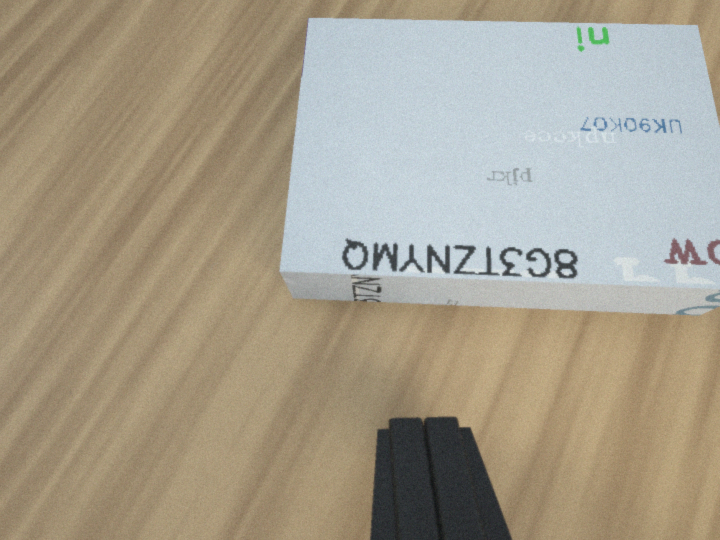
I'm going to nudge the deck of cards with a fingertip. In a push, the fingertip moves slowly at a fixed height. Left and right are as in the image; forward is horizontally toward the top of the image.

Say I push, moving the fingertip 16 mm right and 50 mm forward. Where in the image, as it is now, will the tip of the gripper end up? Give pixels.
(482, 227)

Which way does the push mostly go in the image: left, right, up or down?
up

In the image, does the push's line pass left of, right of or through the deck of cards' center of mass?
Through it

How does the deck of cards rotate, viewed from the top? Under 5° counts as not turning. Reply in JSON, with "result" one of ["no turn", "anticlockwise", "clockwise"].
{"result": "no turn"}

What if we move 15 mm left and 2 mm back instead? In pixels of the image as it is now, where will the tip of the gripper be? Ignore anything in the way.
(349, 463)
